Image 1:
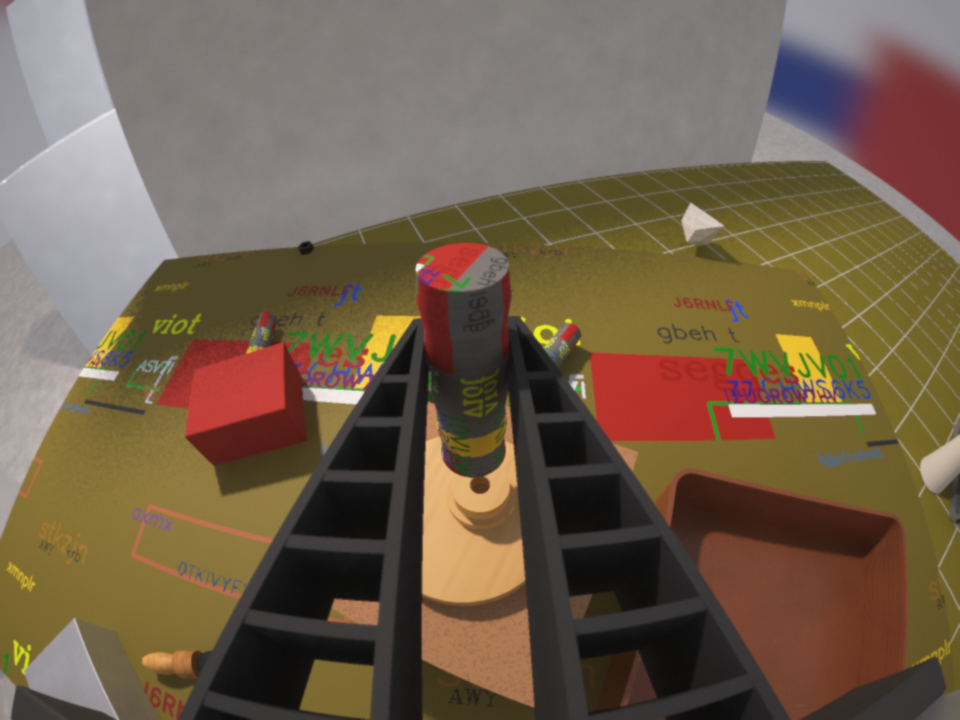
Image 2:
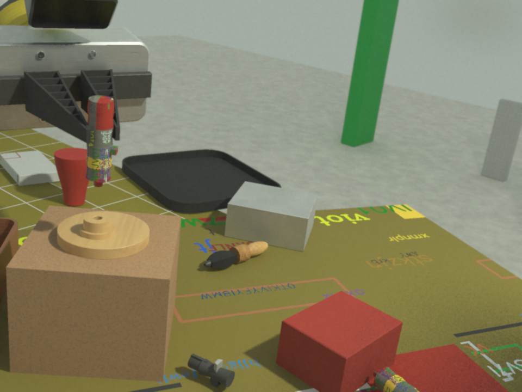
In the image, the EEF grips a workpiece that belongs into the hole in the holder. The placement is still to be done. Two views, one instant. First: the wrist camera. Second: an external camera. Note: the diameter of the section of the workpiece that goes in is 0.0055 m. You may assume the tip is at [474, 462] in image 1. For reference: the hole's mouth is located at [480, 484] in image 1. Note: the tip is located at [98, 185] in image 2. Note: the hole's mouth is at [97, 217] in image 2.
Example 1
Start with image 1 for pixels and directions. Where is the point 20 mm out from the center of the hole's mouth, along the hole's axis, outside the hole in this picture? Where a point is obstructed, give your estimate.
[477, 452]
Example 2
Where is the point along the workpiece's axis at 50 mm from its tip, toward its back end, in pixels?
[463, 292]
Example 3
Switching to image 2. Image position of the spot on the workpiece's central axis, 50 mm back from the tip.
[100, 107]
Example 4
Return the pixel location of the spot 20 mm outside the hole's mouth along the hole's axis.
[98, 187]
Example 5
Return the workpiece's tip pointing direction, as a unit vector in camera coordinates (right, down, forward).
[-0.14, 0.89, 0.42]
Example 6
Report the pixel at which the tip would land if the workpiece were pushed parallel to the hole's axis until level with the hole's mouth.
[97, 215]
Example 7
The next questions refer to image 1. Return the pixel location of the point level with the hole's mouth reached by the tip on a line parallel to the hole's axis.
[477, 494]
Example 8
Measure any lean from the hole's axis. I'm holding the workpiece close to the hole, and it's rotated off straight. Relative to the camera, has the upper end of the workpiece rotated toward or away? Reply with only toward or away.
away
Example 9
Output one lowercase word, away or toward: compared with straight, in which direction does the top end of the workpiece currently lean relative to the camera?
away
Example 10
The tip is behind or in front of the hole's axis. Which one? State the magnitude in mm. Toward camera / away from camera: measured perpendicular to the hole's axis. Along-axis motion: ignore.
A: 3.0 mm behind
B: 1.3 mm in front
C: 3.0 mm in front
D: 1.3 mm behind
C
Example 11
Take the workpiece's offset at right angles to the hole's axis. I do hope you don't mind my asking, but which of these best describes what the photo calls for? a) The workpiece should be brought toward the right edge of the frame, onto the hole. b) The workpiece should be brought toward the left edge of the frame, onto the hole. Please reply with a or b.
a
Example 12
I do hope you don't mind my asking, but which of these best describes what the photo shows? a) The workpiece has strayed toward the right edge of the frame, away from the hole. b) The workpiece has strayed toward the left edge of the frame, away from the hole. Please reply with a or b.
b
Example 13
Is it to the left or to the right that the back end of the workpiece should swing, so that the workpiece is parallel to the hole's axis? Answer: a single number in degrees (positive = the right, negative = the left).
-1
